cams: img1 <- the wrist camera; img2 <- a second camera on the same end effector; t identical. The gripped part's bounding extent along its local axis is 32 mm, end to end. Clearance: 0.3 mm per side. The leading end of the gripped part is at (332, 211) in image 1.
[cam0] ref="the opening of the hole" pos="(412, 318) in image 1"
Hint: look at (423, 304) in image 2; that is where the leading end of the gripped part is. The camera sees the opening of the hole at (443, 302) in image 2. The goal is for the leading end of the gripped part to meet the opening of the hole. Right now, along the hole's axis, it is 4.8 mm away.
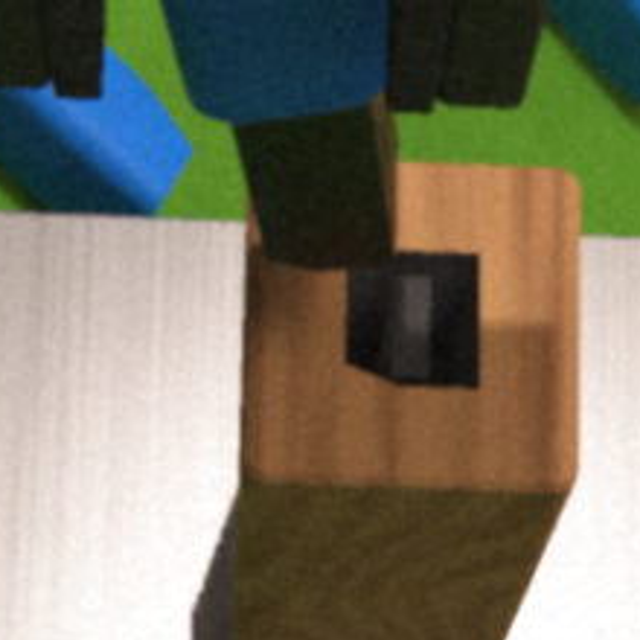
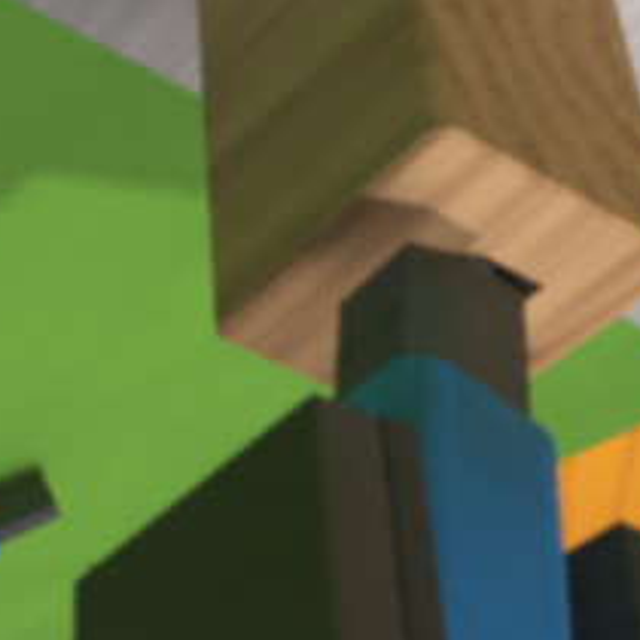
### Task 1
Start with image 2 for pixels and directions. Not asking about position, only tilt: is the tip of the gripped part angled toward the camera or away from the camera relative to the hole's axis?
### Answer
away
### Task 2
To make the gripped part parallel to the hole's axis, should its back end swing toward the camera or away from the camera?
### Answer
away
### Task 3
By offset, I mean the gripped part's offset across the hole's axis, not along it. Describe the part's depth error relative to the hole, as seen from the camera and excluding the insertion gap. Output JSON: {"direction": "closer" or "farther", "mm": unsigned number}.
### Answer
{"direction": "closer", "mm": 5.8}
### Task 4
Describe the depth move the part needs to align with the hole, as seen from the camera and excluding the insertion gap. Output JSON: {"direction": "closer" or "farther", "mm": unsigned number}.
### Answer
{"direction": "farther", "mm": 5.8}
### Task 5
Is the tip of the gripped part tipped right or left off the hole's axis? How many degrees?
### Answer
5 degrees right
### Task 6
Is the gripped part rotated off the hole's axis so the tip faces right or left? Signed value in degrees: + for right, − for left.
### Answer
5
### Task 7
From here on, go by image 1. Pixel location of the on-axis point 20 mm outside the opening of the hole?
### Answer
(466, 52)
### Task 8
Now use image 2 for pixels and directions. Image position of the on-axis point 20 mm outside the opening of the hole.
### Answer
(488, 586)
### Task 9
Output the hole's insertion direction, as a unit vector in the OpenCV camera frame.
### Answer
[0.03, -0.83, 0.56]
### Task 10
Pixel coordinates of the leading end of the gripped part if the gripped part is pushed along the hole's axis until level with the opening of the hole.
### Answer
(413, 240)
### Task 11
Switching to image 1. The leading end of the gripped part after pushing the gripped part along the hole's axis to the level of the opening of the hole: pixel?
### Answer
(326, 268)
